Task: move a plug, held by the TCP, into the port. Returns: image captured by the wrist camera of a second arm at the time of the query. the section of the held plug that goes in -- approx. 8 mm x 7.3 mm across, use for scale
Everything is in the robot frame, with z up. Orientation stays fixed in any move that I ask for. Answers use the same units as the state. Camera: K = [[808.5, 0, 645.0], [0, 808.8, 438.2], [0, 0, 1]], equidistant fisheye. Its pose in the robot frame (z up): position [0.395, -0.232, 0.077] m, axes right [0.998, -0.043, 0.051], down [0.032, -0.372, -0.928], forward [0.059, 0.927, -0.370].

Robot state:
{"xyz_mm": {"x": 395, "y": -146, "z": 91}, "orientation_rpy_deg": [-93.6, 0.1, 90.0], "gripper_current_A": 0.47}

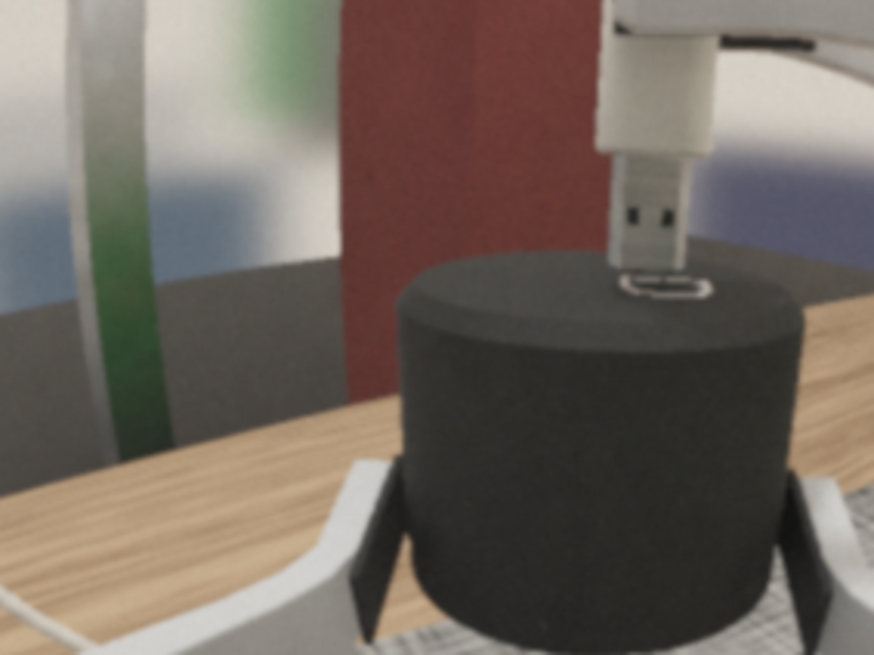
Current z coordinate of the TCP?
91 mm
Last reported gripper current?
0.47 A
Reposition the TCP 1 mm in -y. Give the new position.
{"x": 395, "y": -147, "z": 91}
